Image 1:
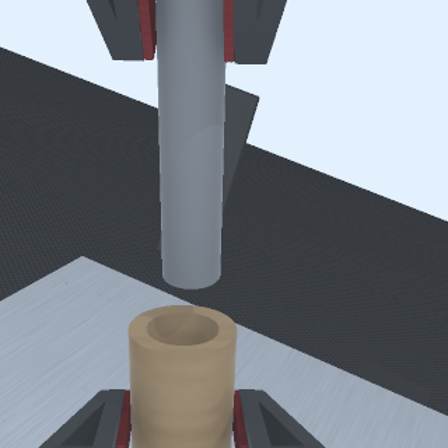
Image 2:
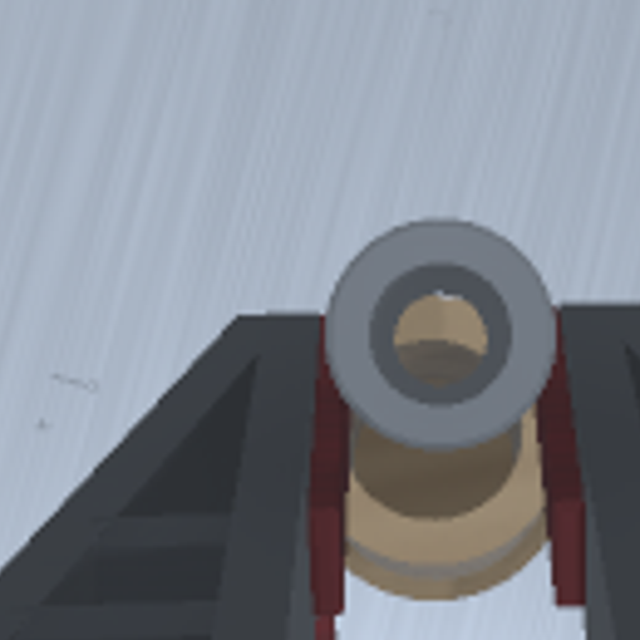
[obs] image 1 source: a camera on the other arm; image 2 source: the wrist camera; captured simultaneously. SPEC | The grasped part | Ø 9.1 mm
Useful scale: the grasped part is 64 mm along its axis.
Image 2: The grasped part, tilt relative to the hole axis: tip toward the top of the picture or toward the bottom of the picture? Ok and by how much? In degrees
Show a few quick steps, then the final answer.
Tip at x=440, y=339
50 mm back along its center line: x=440, y=336
If it were straight, that would be at x=437, y=206
The difference has a component of 129.0 px toward the bottom of the picture
At about 22.6 px/mm, that's 129.0 / 22.6 = 5.7 mm
Its back end leans asin(5.7 / 50) = 7° that way, so its tip points toward the top of the picture
So: 7° up

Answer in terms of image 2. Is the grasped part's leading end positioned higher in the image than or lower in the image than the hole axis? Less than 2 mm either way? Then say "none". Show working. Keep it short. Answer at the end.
Tip at x=440, y=339, hole at x=432, y=429
Gap along the axis ≈ 7.1 mm
Pushed straight in, it lands at x=440, y=352
Its miss has a component of 76.9 px toward the top of the picture
Scale that way ≈ 15.68 px/mm
Offset = 76.9 / 15.68 = 4.9 mm
So: higher
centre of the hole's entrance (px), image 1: x=182, y=328
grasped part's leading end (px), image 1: x=191, y=274
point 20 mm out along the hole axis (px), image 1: x=184, y=203
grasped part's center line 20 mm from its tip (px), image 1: x=191, y=149
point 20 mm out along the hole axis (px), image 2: x=430, y=399
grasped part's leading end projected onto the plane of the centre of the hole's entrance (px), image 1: x=190, y=315
